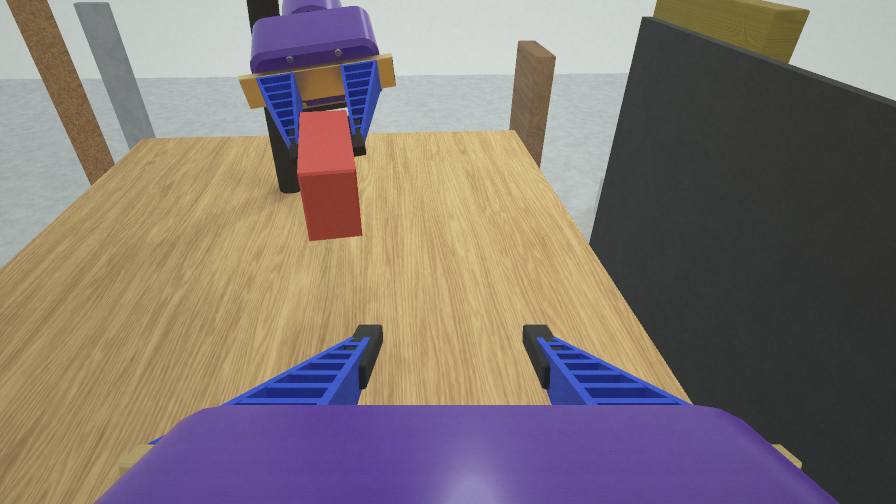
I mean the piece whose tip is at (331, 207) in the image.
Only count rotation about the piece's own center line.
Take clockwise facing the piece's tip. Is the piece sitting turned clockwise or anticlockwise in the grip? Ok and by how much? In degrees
Clockwise, 6.7°
